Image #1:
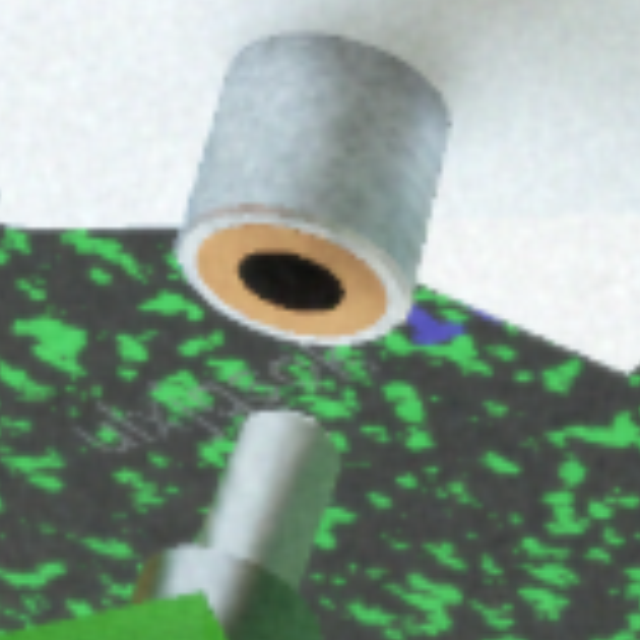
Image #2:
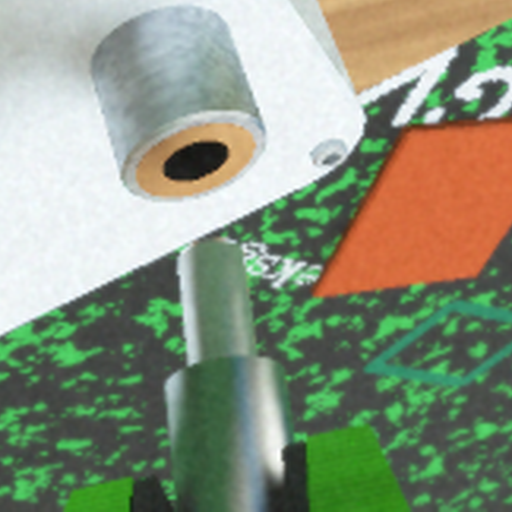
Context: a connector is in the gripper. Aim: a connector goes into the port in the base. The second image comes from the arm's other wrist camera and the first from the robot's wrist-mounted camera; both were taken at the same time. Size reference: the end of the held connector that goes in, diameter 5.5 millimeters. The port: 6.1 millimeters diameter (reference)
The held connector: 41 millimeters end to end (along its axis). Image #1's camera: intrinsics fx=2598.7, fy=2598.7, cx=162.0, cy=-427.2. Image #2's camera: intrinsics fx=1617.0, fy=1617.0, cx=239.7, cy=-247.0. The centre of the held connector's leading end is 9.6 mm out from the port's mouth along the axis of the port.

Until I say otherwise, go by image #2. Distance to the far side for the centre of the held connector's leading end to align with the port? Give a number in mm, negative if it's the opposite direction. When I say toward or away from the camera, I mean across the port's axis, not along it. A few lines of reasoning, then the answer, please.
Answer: Image #2: tip at x=209, y=246, port at x=195, y=160
Image #1: tip at x=295, y=435, port at x=290, y=281
Let g be the gap along the axis, d the offset away from image #2's camera, and s the offset to the right in image #2
s ≈ -1.1 mm
In image #2 it looks 6.9 mm out along the axis: 0.86 g + 0.51 d = 6.9
In image #1 it looks 2.3 mm across the axis (right is positive): -0.95 d + 0.3 s = 2.3
Solving: g = 9.7 mm, d = -2.8 mm
Answer: 2.8
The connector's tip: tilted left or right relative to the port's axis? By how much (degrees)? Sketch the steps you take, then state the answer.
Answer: Tip at x=209, y=246
10 mm back along its center line: x=224, y=367
If it were straight, that would be at x=245, y=358
The difference has a component of 23.1 px left
At about 12.84 px/mm, that's 23.1 / 12.84 = 1.8 mm
Its tail end leans asin(1.8 / 10) = 10° that way, so its tip points right
Answer: right, 10 degrees
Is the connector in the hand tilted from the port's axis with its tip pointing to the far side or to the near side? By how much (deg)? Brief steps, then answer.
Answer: If it were straight, the connector would be seen about 62° from end-on
It's seen about 66° from end-on
Its tail end leans 66 - 62 = 4° to the far side, so its tip points to the near side
Answer: near side, 4 degrees
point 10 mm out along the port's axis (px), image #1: x=248, y=445
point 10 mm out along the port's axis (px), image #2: x=228, y=261
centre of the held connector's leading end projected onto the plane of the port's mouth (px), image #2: x=178, y=149
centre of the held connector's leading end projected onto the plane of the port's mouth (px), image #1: x=335, y=276
